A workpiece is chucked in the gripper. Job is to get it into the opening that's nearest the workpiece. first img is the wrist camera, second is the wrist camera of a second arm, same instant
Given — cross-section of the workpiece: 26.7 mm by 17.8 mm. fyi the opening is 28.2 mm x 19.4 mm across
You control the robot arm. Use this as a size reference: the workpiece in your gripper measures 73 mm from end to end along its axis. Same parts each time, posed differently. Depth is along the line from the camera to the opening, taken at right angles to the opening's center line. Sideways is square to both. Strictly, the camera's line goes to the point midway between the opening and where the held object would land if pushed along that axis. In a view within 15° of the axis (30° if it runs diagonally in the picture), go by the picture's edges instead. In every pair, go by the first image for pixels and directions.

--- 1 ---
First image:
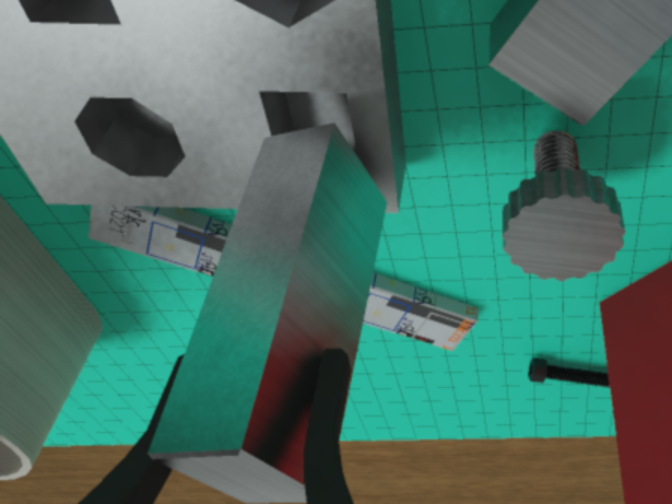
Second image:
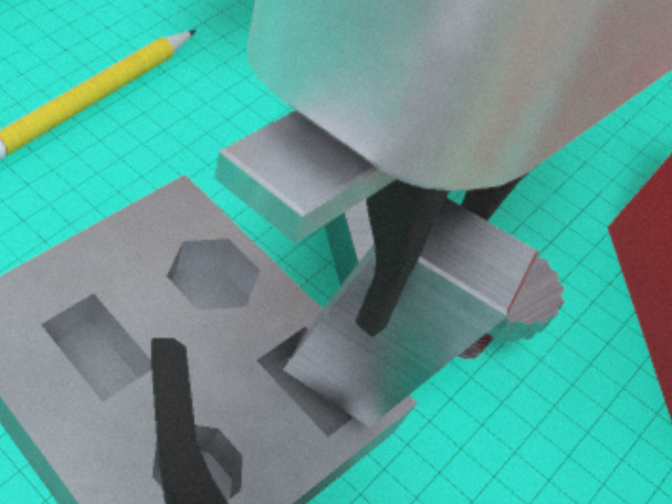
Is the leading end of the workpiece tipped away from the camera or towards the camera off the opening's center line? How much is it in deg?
7.8 deg towards
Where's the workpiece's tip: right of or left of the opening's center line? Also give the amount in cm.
0.50 cm right
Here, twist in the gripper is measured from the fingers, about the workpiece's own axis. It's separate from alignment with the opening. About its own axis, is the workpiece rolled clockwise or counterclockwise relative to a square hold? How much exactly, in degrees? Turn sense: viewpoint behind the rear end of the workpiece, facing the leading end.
18.2 deg counterclockwise
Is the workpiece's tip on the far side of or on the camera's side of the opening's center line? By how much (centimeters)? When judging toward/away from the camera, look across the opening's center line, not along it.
0.18 cm to the far side
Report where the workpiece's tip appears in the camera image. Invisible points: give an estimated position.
(329, 169)
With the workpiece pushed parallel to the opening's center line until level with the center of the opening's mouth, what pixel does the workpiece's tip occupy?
(333, 156)
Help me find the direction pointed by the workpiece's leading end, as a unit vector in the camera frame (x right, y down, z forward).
[0.07, -0.82, 0.56]
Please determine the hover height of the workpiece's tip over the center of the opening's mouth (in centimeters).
0.47

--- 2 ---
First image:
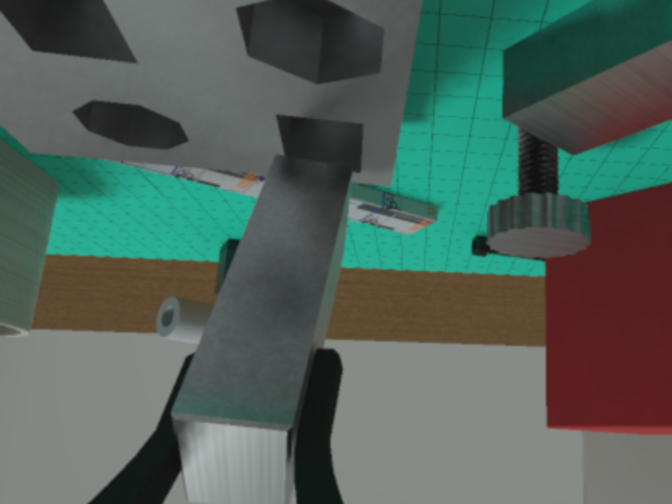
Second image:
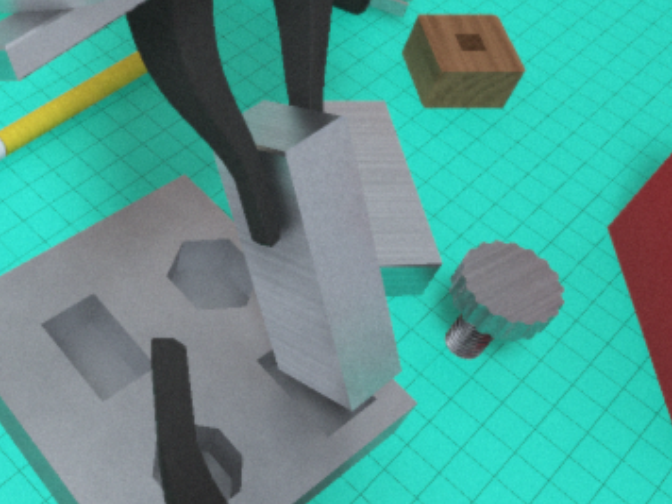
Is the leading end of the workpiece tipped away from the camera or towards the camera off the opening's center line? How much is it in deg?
31.9 deg away
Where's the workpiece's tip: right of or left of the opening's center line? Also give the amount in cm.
0.10 cm left
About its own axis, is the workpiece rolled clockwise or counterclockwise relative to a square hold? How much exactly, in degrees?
12.9 deg clockwise
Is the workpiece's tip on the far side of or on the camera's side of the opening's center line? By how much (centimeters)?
0.50 cm to the far side
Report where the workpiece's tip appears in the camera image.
(312, 204)
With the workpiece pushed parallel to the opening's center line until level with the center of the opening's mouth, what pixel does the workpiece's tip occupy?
(317, 154)
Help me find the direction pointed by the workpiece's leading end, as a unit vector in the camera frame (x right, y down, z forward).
[-0.02, -0.68, 0.74]
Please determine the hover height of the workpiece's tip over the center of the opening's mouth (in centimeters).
1.35

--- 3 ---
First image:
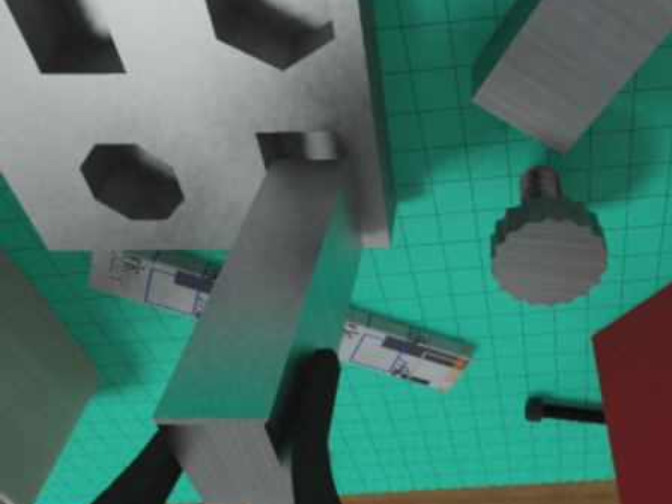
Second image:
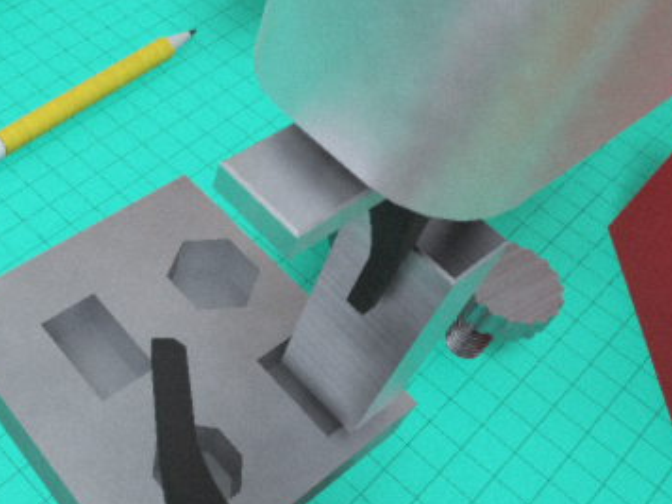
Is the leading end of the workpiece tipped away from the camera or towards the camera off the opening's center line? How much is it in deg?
0.7 deg towards
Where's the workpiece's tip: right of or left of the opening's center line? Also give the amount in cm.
0.46 cm right
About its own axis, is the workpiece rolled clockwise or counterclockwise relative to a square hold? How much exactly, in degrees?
0.0 deg
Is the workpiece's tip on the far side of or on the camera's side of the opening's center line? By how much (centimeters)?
0.26 cm to the far side
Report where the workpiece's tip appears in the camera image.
(321, 203)
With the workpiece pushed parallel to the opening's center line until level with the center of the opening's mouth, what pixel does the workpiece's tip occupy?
(323, 196)
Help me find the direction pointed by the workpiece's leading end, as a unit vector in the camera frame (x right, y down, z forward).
[0.02, -0.68, 0.73]
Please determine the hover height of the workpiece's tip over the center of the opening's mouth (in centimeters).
0.32

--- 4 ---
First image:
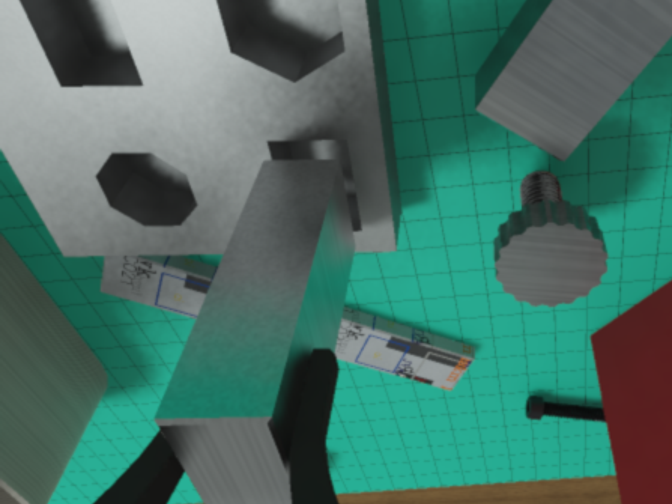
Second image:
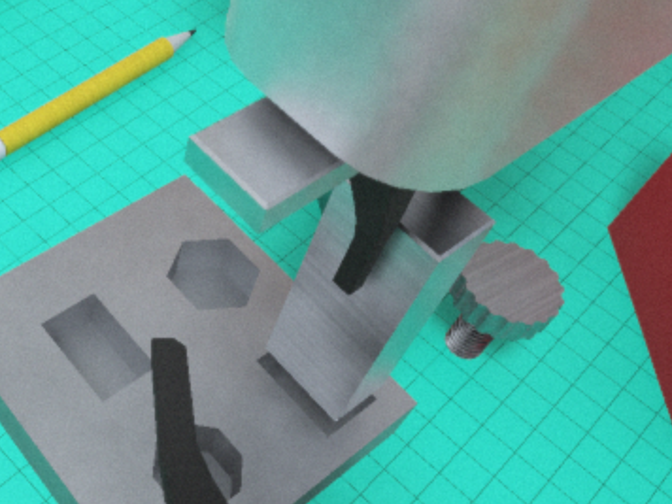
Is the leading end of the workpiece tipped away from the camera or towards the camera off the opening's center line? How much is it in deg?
0.0 deg
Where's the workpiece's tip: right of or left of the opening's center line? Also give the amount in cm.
0.00 cm
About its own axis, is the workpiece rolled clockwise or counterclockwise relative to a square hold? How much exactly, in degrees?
0.0 deg
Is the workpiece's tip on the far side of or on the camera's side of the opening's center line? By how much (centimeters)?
0.00 cm
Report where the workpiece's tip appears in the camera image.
(312, 204)
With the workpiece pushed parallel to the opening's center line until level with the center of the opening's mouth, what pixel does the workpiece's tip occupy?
(317, 188)
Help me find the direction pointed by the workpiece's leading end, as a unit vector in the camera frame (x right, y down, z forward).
[-0.02, -0.68, 0.74]
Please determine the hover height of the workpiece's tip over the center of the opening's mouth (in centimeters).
0.66

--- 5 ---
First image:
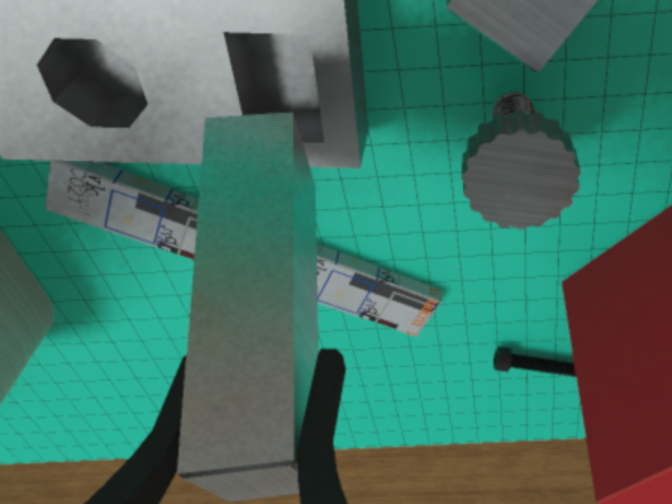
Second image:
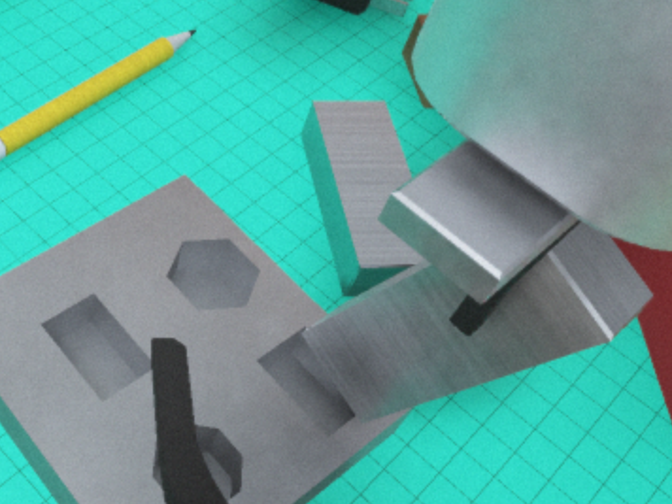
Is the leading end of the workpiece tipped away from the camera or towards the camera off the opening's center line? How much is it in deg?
14.2 deg towards
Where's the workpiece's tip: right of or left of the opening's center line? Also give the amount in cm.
0.31 cm right
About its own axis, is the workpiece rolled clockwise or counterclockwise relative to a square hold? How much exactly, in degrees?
3.1 deg clockwise
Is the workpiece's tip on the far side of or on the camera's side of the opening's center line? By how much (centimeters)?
0.49 cm to the far side
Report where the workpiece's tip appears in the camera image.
(265, 152)
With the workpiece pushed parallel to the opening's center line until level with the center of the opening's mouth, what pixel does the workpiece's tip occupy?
(282, 112)
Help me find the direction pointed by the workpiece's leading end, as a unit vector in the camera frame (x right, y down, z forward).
[-0.13, -0.88, 0.45]
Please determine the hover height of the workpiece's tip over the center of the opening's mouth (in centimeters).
1.83

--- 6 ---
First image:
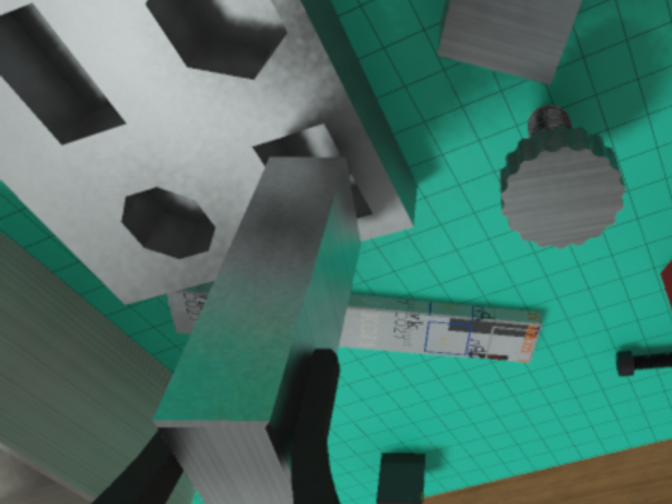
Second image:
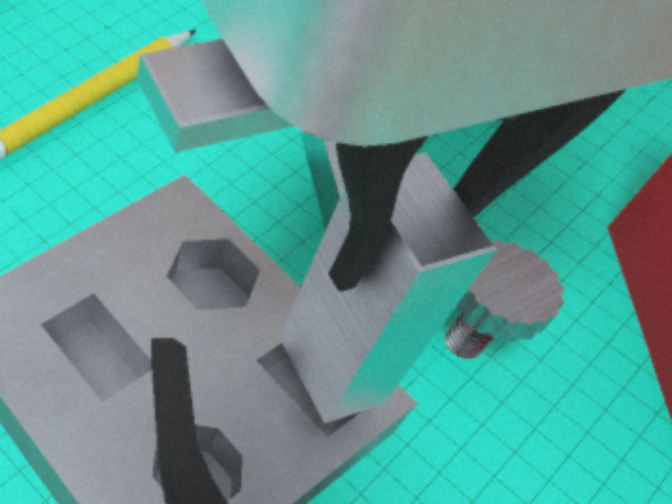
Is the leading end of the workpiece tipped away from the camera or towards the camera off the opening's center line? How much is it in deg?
1.5 deg towards
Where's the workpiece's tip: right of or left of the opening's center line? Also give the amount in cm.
0.21 cm right
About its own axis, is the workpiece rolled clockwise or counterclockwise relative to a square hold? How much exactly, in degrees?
0.0 deg
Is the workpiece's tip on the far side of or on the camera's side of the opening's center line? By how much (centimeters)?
0.06 cm to the far side
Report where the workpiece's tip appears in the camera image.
(318, 201)
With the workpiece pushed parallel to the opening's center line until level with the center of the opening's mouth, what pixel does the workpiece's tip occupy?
(322, 186)
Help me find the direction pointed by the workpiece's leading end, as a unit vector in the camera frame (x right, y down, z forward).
[0.01, -0.69, 0.72]
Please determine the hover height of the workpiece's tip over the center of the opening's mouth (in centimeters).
0.65
